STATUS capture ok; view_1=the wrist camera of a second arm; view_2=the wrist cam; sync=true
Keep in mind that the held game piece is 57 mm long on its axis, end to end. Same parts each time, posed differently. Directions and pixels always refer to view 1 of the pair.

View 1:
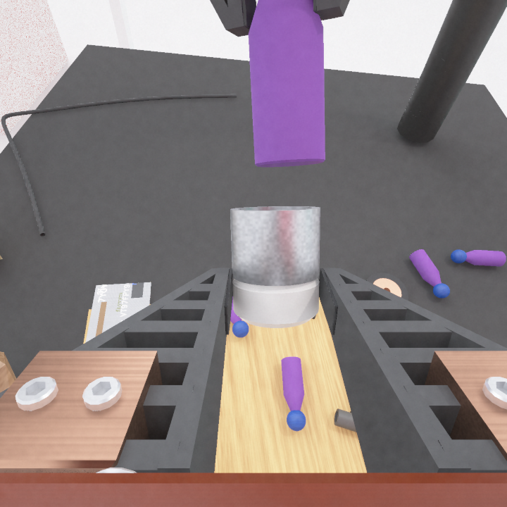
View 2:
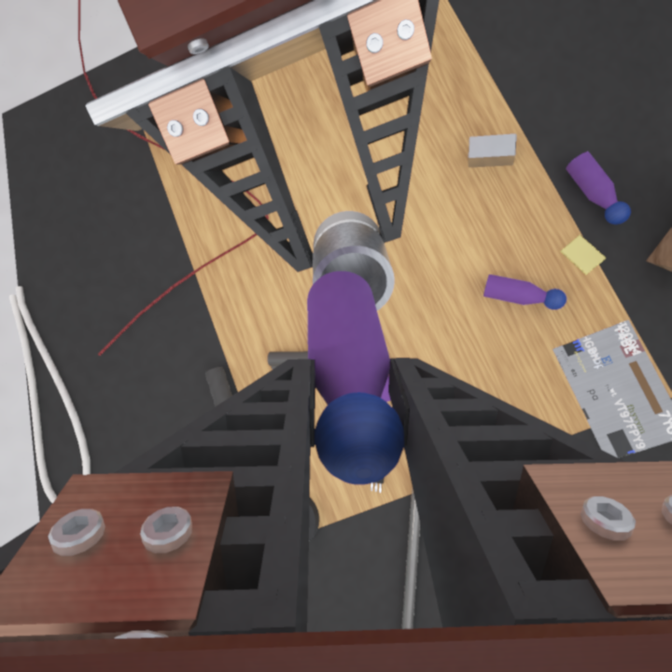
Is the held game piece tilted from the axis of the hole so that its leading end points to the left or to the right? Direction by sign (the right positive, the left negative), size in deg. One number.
2
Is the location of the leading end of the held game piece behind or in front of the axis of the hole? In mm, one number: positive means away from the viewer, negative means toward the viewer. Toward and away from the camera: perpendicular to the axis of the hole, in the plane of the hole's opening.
-2
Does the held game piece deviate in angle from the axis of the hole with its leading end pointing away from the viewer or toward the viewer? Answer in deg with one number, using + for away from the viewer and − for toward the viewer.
1
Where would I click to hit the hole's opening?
(274, 208)
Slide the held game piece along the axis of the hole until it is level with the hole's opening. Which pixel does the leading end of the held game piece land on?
(289, 208)
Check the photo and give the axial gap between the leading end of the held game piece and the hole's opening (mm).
11 mm

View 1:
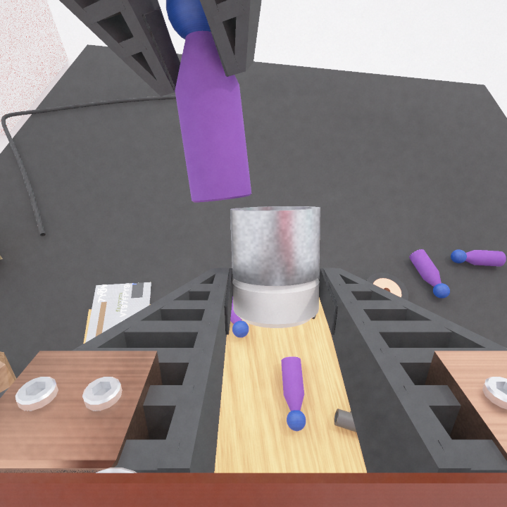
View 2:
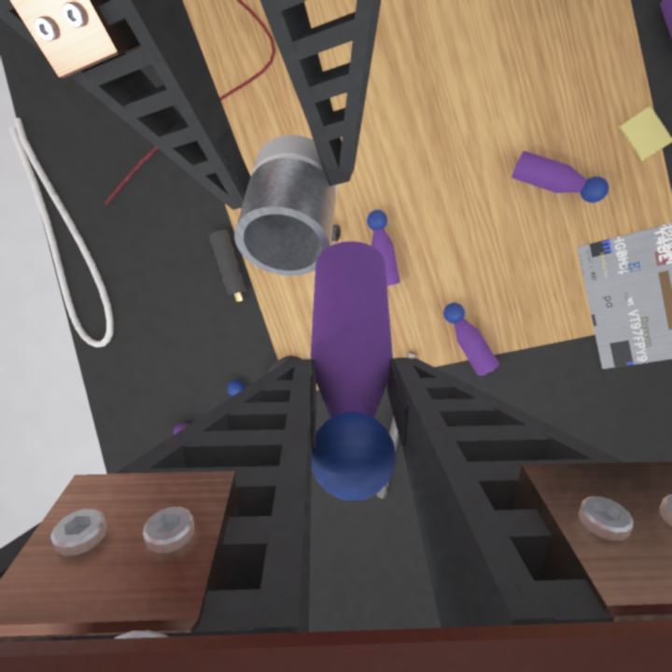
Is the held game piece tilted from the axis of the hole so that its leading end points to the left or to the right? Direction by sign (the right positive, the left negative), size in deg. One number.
5
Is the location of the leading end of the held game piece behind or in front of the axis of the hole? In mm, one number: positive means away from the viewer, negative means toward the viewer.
10
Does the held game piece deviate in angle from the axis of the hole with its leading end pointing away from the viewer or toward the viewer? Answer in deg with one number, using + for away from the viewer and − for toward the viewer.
2
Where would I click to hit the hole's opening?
(274, 208)
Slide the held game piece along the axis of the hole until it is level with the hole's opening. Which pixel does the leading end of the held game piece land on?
(222, 207)
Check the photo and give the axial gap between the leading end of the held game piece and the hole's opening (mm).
3 mm

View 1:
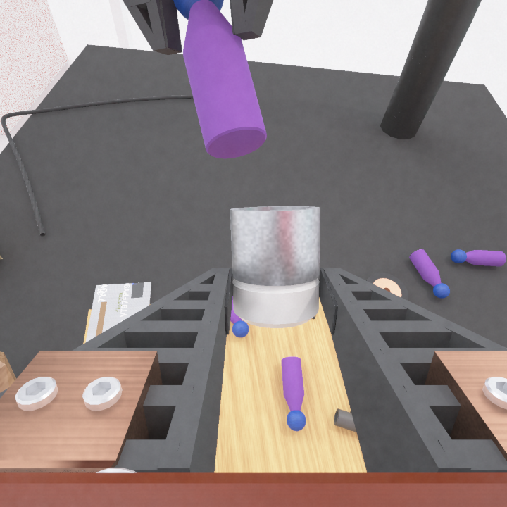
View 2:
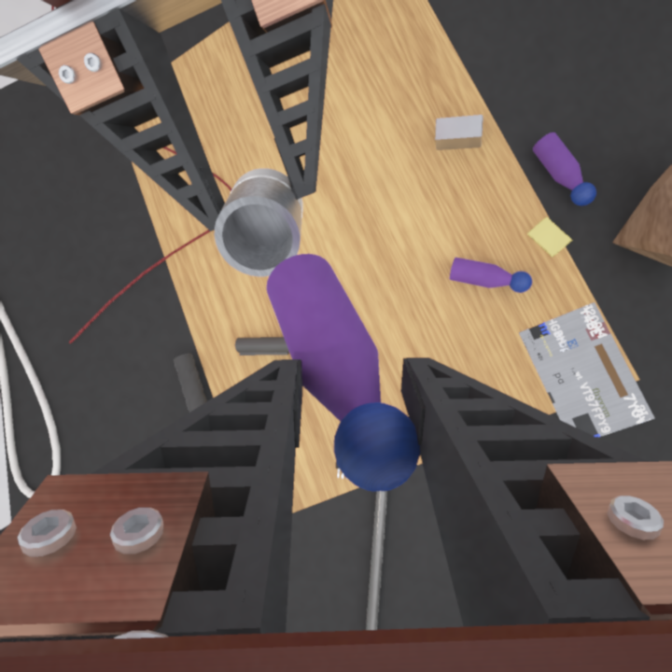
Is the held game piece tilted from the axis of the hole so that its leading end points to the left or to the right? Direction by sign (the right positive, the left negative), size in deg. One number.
13
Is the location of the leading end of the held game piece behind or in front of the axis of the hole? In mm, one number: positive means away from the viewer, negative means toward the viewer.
8
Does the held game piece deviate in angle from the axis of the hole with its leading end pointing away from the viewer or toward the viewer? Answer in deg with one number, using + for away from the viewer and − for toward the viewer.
-17
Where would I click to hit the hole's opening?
(274, 208)
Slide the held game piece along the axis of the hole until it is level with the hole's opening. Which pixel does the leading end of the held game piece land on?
(238, 207)
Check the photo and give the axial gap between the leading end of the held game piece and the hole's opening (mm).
17 mm

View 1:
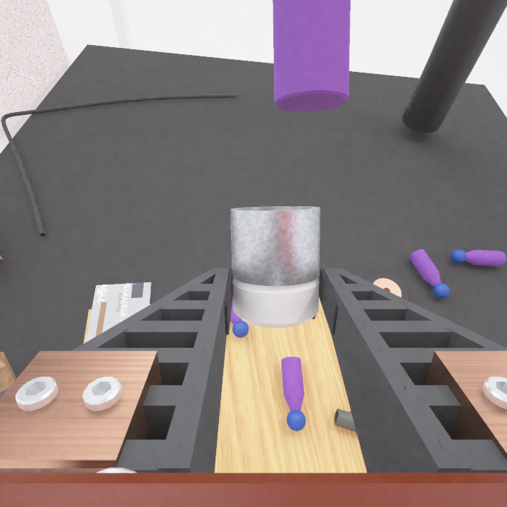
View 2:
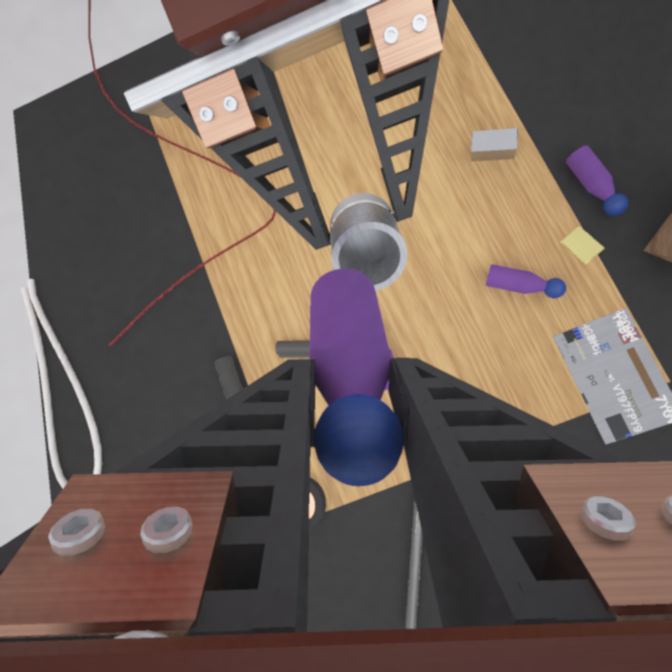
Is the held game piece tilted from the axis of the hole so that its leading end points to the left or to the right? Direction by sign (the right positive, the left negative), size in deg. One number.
0
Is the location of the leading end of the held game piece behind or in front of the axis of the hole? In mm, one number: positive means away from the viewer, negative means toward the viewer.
-3
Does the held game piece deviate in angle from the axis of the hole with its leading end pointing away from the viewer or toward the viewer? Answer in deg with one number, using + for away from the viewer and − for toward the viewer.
0
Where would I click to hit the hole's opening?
(274, 208)
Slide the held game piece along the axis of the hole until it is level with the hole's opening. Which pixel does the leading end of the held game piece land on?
(309, 208)
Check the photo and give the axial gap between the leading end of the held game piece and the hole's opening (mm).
25 mm

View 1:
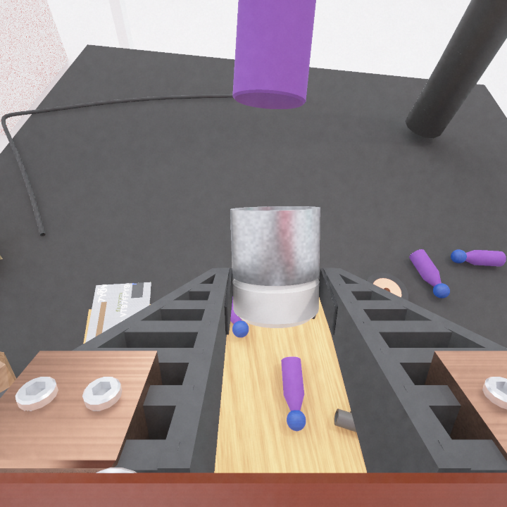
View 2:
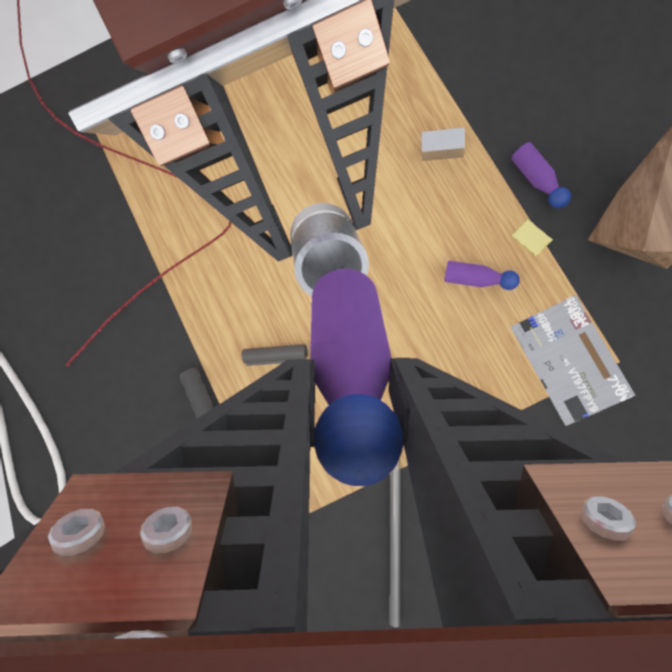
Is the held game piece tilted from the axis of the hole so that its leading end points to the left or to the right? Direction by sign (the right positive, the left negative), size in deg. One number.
-6
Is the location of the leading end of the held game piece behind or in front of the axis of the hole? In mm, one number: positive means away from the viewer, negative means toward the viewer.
-4
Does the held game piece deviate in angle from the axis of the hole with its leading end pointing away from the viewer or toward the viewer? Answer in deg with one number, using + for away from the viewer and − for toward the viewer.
2
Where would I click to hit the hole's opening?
(274, 208)
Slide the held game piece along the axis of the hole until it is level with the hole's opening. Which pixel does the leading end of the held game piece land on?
(270, 209)
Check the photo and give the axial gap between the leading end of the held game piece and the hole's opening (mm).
26 mm

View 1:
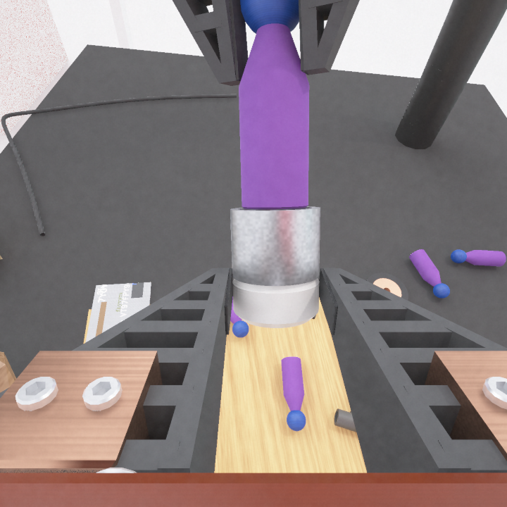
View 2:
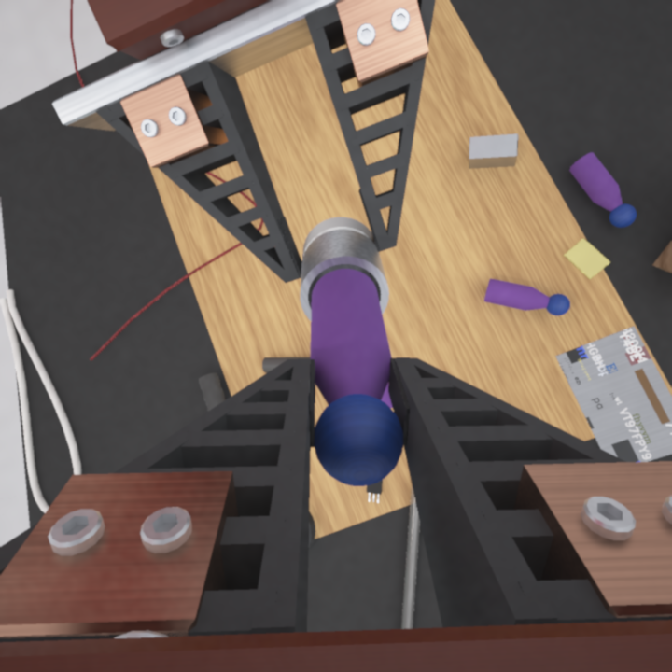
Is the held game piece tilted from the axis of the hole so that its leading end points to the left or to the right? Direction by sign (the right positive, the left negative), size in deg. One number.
0
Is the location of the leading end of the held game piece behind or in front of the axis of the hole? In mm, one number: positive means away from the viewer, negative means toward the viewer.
0
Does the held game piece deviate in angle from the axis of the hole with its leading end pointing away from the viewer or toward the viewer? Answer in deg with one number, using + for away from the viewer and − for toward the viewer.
0
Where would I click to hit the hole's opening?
(274, 208)
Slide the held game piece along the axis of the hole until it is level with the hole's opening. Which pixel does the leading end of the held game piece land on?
(274, 208)
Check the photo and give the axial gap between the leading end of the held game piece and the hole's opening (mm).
0 mm
